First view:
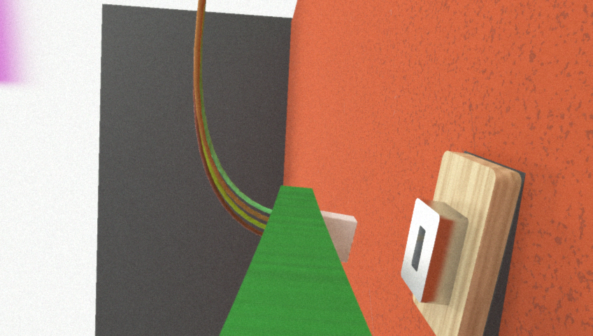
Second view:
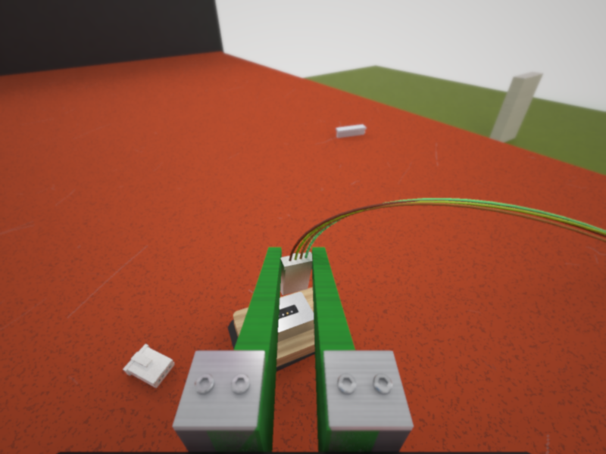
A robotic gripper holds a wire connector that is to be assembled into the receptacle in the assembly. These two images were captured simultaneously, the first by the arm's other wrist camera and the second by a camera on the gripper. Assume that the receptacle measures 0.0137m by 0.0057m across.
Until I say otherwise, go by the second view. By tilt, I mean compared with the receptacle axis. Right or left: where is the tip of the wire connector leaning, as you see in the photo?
left

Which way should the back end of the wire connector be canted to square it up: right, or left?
It should be canted left.

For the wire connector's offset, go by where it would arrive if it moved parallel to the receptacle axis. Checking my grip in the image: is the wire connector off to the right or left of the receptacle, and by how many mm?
Right, 3 mm

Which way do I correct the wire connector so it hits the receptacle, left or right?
left

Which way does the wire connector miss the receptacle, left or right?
right

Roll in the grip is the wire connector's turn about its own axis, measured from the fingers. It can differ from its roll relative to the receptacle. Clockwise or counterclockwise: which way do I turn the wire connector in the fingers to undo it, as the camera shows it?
clockwise

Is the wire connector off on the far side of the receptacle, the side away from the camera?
No

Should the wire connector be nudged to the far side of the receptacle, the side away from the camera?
Yes

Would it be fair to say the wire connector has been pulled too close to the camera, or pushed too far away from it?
pulled
